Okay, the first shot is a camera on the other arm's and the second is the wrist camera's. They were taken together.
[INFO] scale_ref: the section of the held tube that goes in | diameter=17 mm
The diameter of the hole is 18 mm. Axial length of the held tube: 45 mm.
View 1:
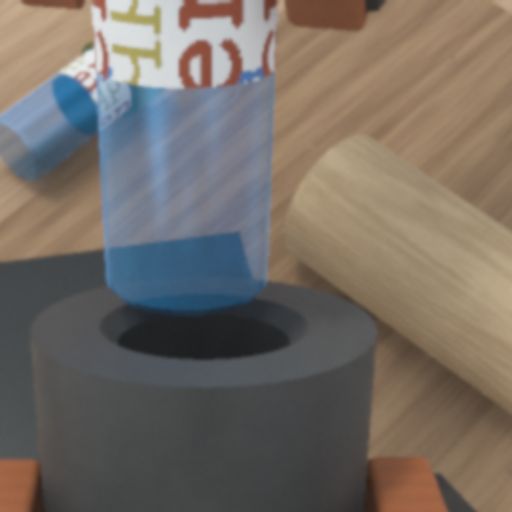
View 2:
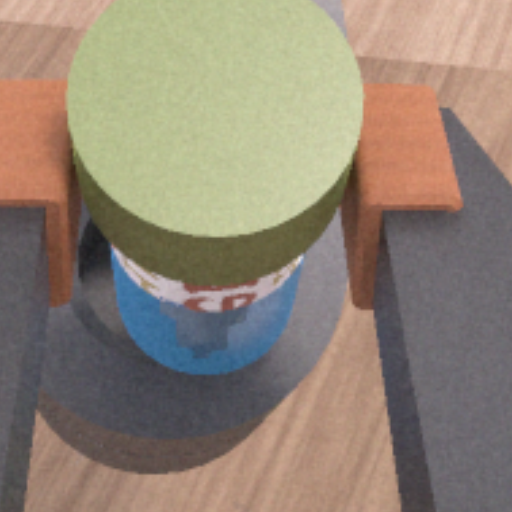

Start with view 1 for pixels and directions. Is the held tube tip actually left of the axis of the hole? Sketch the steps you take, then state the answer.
Leading end at (186, 285), hole at (203, 323)
Gap along the axis ≈ 2.7 mm
Pushed straight in, it lands at (187, 309)
Its miss has a component of 16.7 px left
Scale that way ≈ 9.49 px/mm
Offset = 16.7 / 9.49 = 1.8 mm
=> yes
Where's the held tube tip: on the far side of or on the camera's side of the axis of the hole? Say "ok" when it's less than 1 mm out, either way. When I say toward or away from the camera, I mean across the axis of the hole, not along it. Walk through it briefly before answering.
Leading end at (186, 285), hole at (203, 323)
Gap along the axis ≈ 2.7 mm
Pushed straight in, it lands at (187, 309)
Its miss has a component of 14.3 px away from the camera
Scale that way ≈ 2.94 px/mm
Offset = 14.3 / 2.94 = 4.9 mm
=> far side
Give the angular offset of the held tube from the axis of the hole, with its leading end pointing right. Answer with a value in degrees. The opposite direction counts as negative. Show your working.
Leading end at (186, 285)
20 mm back along its center line: (185, 90)
If it were straight, that would be at (185, 85)
The difference has a component of 0.4 px right
At about 10.33 px/mm, that's 0.4 / 10.33 = 0.0 mm
Its back end leans asin(0.0 / 20) = 0° that way
=> 0
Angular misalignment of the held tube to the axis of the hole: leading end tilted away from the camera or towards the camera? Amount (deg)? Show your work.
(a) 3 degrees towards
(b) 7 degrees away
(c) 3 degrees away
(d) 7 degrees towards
If it were straight, the held tube would be seen about 74° from end-on
It's seen about 67° from end-on
Its back end leans 74 - 67 = 7° towards the camera, so its leading end points away from the camera
=> b
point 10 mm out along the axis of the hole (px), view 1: (203, 227)
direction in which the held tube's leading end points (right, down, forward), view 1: [0.00, 0.83, 0.55]
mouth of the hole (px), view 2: (169, 256)
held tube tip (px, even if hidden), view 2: (205, 291)
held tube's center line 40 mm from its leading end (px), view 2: (213, 127)
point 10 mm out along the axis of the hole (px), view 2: (173, 234)
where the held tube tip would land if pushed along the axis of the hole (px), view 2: (203, 296)
